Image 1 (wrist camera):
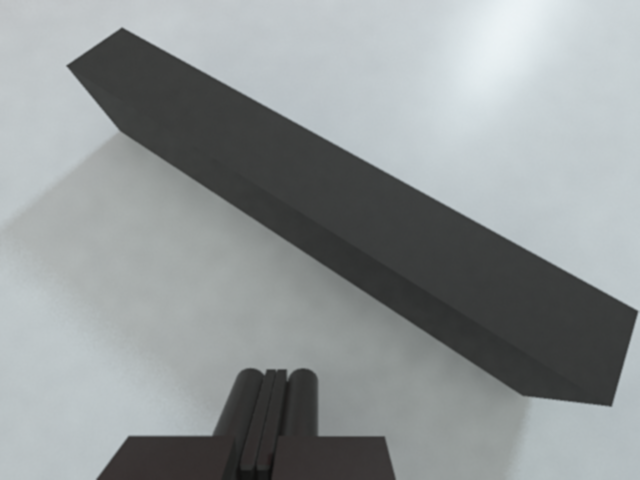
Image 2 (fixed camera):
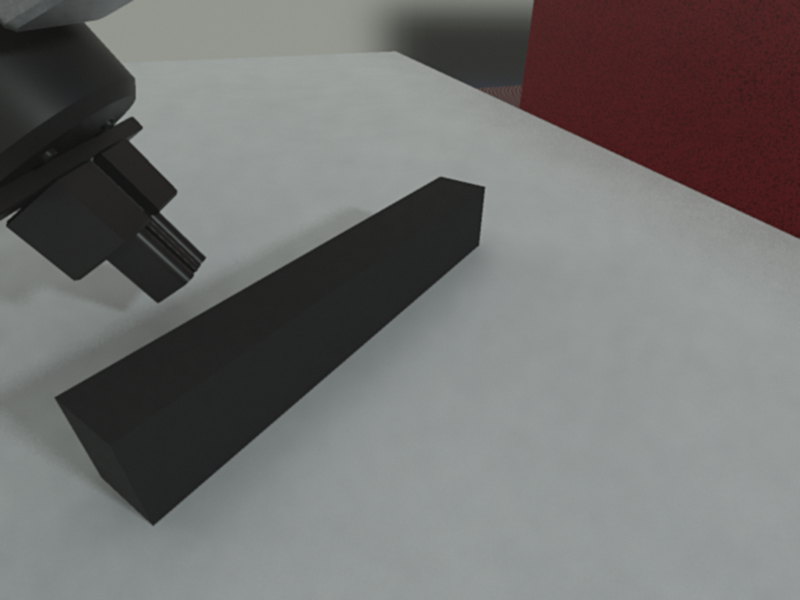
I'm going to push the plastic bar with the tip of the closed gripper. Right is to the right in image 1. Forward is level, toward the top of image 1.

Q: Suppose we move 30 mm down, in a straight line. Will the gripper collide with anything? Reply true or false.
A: true
